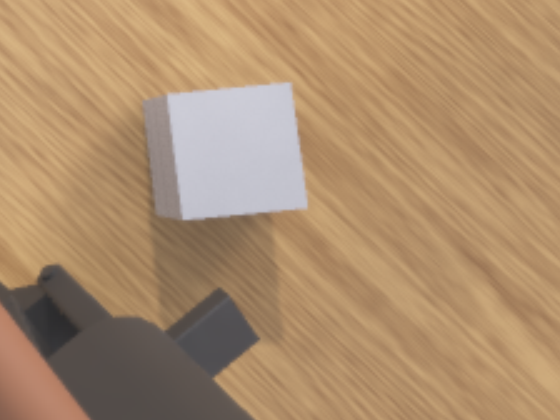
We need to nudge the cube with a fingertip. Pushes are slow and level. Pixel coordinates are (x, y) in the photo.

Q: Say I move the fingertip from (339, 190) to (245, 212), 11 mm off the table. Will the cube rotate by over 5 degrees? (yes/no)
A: yes
